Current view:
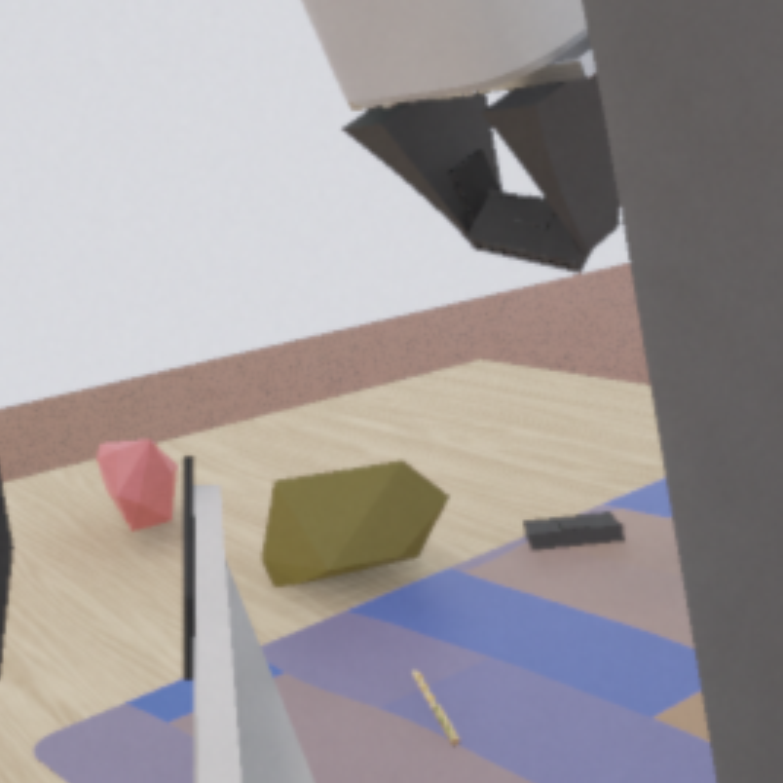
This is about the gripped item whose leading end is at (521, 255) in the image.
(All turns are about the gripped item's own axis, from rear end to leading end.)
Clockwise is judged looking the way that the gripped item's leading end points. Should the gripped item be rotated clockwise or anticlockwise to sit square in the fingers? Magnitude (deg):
clockwise, 19 degrees

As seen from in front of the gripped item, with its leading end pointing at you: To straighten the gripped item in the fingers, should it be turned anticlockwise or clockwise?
anticlockwise

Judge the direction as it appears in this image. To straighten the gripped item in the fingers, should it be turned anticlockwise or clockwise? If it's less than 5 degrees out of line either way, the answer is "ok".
anticlockwise

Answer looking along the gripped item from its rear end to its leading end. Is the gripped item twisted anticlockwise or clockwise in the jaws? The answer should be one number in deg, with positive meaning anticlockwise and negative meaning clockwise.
19
